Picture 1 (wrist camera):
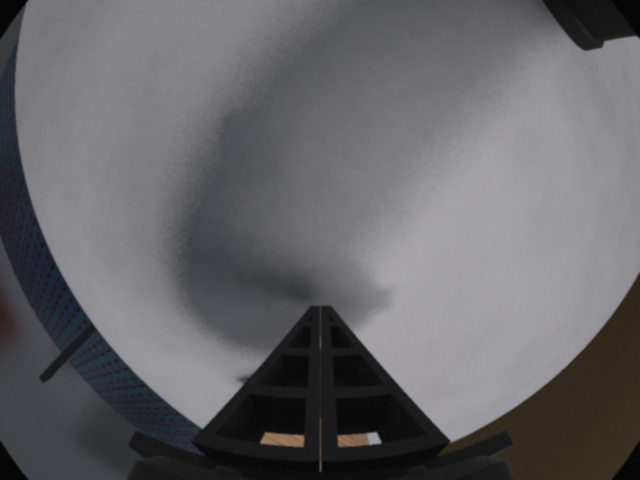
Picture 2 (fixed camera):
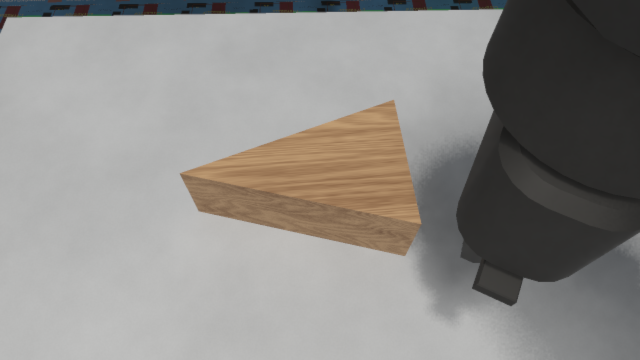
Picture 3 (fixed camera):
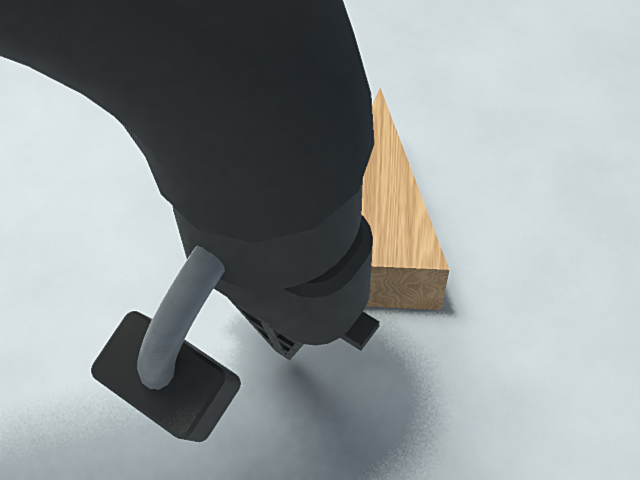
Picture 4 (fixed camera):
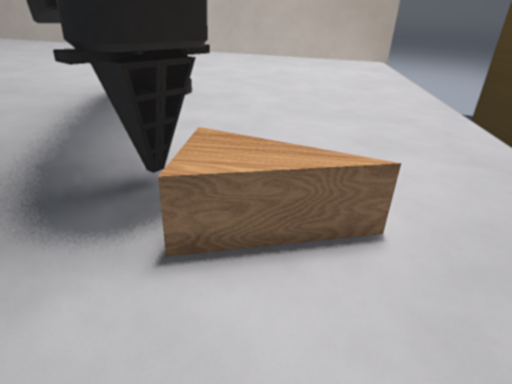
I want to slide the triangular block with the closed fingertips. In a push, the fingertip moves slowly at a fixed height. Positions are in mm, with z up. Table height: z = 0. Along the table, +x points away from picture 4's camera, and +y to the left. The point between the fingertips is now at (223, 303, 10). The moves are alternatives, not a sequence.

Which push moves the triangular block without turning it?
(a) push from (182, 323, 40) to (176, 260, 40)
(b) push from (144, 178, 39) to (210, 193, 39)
(a)

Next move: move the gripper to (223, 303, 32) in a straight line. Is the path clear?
Yes

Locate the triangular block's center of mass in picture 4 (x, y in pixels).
(251, 189)

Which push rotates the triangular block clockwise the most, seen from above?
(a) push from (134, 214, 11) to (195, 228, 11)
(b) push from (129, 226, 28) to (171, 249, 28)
(b)
